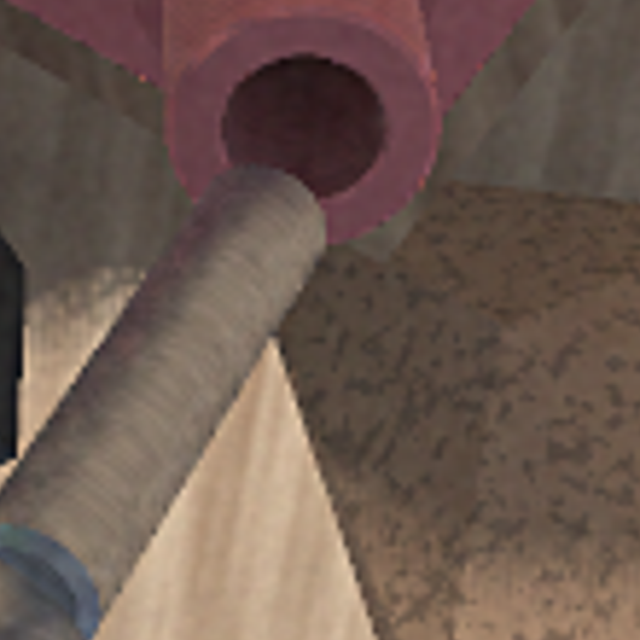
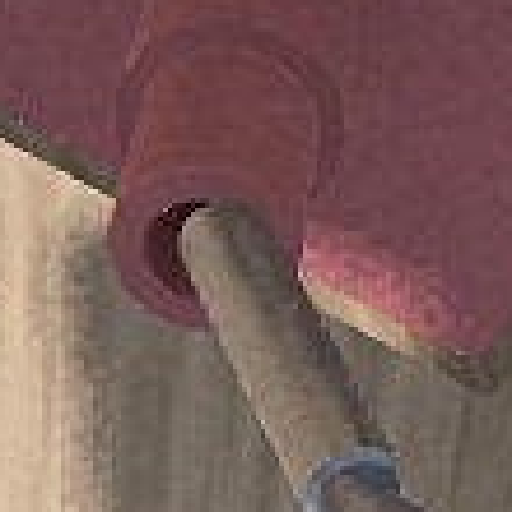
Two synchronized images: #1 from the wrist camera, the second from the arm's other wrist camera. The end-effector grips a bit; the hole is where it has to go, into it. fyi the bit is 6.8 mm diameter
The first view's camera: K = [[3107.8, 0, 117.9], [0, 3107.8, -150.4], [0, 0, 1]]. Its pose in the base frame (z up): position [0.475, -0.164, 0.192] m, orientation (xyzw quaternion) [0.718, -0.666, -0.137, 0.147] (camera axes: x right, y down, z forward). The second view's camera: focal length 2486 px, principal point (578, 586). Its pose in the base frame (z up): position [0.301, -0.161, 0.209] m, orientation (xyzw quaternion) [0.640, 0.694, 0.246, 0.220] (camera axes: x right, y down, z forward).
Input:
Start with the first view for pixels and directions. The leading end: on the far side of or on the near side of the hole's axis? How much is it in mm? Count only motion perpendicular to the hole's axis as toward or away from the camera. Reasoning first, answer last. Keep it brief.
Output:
The first view: leading end at (266, 217), hole at (303, 132)
The second view: leading end at (222, 237), hole at (203, 253)
Let g be the gap along the axis, d the offset away from the first view's camera, and s the offset to the right in the first view
s ≈ -2.4 mm
In the first view it looks 4.1 mm out along the axis: 0.48 g + 0.88 d + 0.01 s = 4.1
In the second view it looks -1.5 mm out along the axis: 0.53 g - 0.79 d + 0.31 s = -1.5
Solving: g = 3.1 mm, d = 3.0 mm
Answer: far side, 3.0 mm
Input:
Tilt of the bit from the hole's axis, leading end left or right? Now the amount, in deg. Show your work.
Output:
Leading end at (266, 217)
30 mm back along its center line: (56, 545)
If it were straight, that would be at (297, 569)
The difference has a component of 238.8 px left
At about 23.23 px/mm, that's 238.8 / 23.23 = 10.3 mm
Its rear end leans asin(10.3 / 30) = 20° that way, so its leading end points right
Answer: right, 20°
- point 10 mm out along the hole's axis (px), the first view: (315, 229)
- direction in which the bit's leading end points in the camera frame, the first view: [0.34, -0.37, 0.86]
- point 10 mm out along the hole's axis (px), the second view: (187, 325)
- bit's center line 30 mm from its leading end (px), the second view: (339, 460)
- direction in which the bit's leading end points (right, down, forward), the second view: [-0.35, -0.58, 0.73]
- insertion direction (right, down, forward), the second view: [-0.01, -0.62, 0.78]
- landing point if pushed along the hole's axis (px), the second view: (226, 215)
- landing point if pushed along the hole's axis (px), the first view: (264, 187)
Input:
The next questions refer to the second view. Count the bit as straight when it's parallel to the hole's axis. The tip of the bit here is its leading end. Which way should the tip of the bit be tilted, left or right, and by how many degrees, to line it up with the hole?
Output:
Right, 19 degrees
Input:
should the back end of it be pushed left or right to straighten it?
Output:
left
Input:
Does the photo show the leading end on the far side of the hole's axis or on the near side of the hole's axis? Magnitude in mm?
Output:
near side, 3.7 mm
